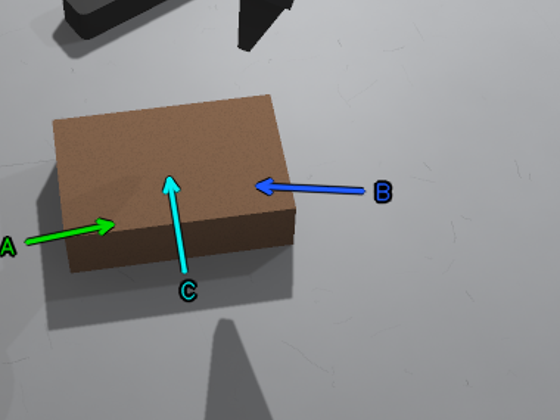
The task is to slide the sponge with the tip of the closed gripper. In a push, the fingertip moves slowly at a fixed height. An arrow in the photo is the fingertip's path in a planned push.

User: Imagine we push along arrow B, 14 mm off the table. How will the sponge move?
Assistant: It slides along with almost no turn.
